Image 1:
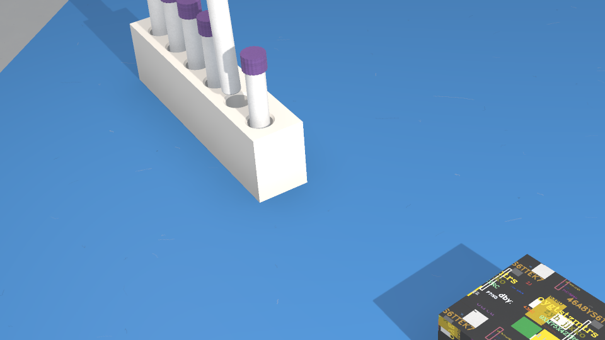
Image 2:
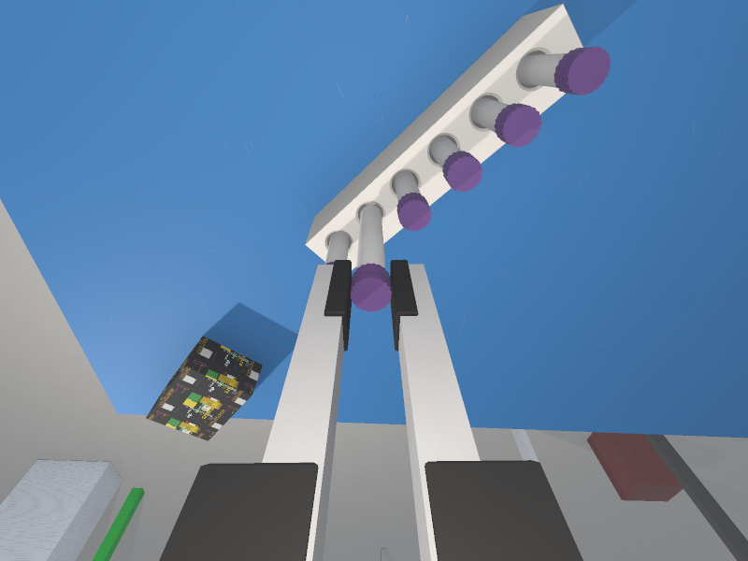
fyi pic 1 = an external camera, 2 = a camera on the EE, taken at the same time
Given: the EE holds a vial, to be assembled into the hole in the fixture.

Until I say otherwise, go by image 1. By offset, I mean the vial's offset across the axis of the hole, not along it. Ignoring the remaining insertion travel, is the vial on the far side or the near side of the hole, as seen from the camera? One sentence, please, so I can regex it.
It is on the far side.

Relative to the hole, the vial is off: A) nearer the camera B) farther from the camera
B

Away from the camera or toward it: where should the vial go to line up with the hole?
Toward it

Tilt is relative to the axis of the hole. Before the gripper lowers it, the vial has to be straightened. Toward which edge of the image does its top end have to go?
Right

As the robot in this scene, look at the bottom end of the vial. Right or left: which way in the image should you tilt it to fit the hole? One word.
left

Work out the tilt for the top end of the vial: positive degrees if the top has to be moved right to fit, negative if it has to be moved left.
+2°

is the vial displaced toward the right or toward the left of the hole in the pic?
toward the left

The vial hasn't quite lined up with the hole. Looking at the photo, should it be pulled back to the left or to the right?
It should be pulled back to the right.

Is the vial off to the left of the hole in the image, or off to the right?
It's off to the left.
